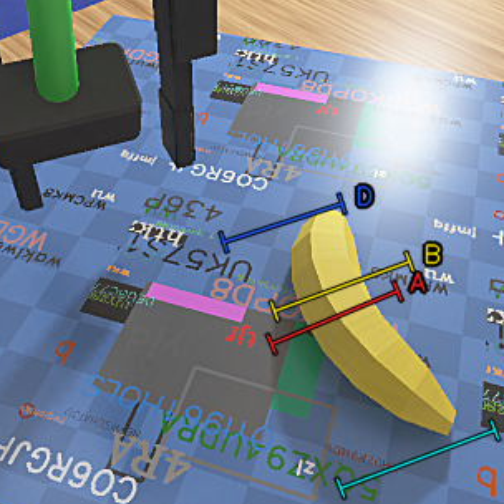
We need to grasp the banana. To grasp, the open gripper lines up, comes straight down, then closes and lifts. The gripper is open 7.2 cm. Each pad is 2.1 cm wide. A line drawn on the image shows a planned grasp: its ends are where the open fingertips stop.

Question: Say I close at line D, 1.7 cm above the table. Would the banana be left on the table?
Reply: Yes.
